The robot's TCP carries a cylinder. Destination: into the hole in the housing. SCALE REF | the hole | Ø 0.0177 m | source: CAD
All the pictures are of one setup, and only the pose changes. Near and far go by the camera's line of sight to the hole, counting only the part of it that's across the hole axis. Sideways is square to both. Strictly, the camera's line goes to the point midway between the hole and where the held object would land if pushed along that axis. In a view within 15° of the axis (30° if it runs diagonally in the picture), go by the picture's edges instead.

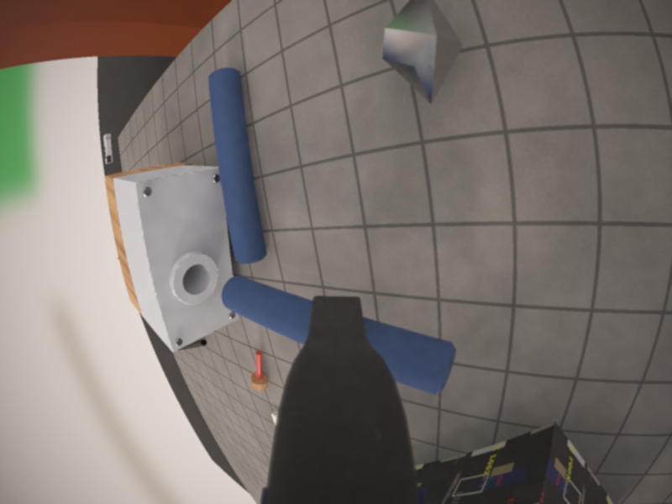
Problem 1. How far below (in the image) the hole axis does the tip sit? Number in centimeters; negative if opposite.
-0.5
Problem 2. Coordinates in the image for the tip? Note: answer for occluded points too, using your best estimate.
[233, 292]
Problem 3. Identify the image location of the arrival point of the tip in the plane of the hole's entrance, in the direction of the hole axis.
[204, 274]
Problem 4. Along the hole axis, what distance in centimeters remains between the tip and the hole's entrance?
3.0 cm

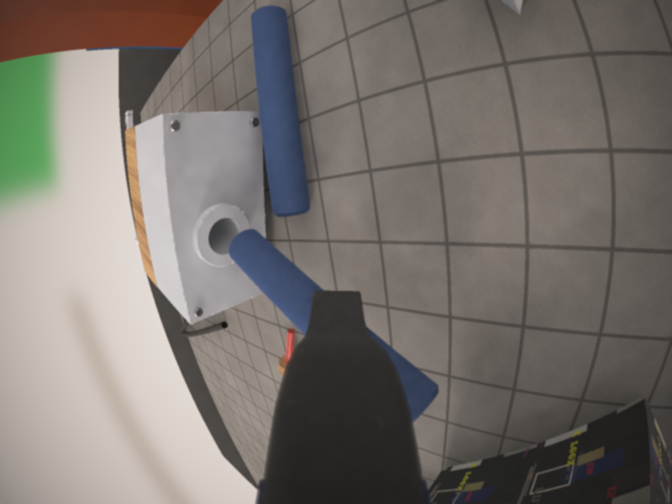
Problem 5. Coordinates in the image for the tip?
[243, 243]
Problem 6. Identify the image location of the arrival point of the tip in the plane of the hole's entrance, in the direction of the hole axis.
[235, 240]
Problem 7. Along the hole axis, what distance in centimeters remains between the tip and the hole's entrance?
0.7 cm

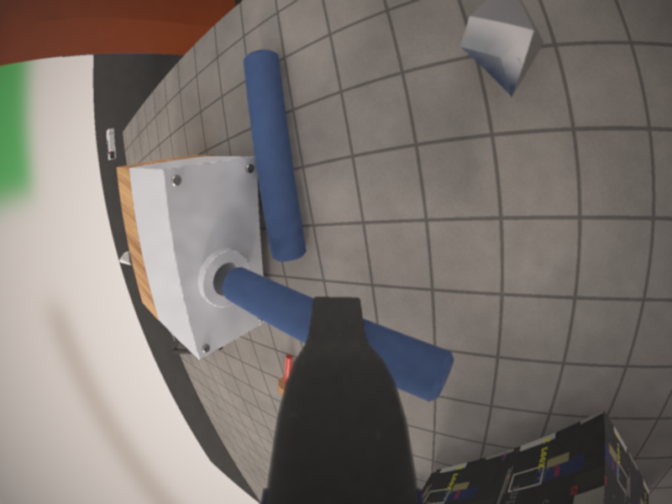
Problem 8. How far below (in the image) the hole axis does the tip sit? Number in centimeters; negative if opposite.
0.0
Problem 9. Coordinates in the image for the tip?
[235, 283]
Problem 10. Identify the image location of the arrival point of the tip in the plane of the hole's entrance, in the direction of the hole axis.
[227, 279]
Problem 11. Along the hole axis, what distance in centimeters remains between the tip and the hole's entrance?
0.6 cm

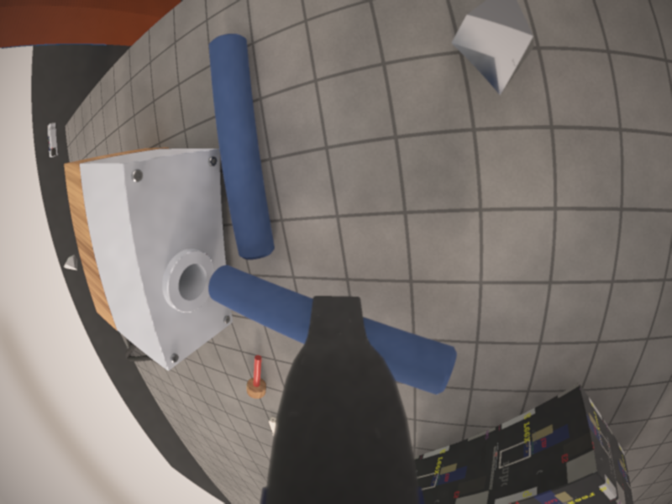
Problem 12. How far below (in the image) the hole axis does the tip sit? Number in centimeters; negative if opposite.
-0.5
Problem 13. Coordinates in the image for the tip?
[219, 282]
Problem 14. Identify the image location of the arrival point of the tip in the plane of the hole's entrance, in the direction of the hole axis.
[204, 276]
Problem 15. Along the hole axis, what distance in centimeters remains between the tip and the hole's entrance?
1.0 cm

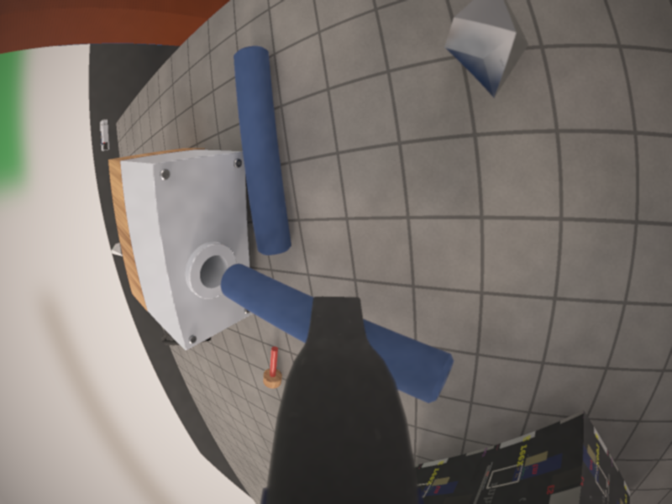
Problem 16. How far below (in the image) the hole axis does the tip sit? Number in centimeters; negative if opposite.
-0.1
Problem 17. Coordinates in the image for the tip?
[233, 279]
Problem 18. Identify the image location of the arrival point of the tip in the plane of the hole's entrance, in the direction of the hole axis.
[216, 270]
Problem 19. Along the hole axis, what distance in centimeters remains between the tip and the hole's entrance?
1.4 cm

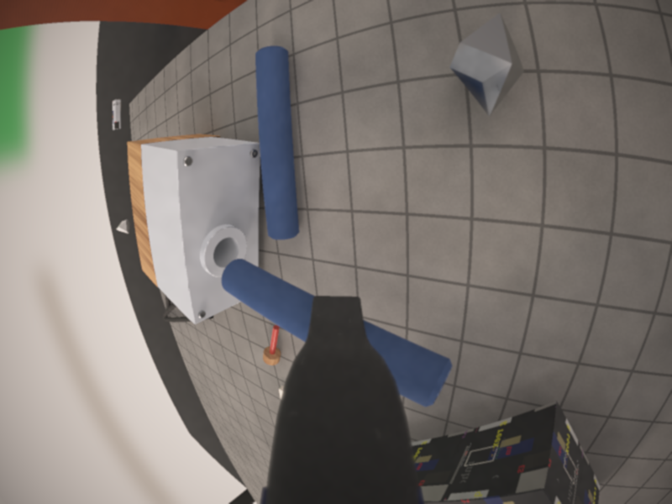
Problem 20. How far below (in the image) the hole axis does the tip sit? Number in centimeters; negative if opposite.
0.8
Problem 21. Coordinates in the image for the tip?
[234, 274]
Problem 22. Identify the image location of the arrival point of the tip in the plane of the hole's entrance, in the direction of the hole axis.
[208, 258]
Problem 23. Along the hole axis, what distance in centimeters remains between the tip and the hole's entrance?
2.3 cm

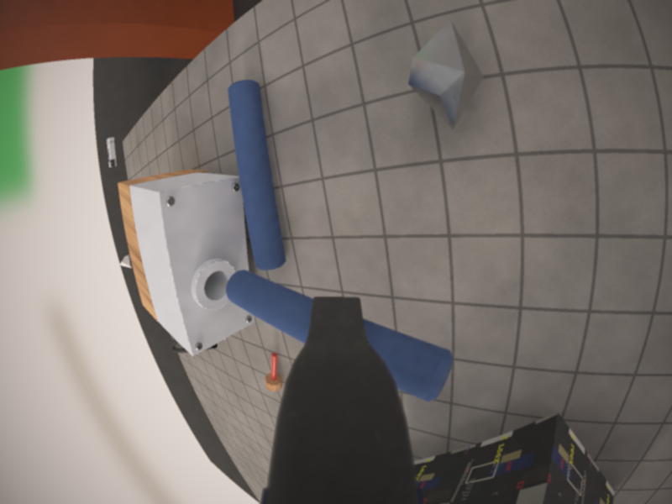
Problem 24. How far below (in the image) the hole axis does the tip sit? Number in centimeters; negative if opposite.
-0.6
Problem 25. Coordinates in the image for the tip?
[238, 286]
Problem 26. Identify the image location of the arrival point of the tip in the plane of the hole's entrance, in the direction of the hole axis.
[212, 271]
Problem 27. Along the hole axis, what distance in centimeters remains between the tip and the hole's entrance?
2.5 cm

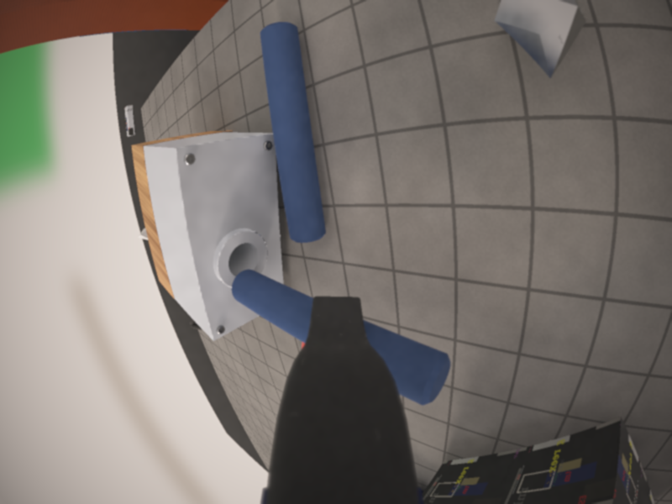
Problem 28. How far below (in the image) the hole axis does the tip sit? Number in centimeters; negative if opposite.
1.0
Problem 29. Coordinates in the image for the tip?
[244, 285]
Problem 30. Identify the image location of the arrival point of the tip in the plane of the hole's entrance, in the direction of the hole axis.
[243, 284]
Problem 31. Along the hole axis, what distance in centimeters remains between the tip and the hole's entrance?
0.1 cm
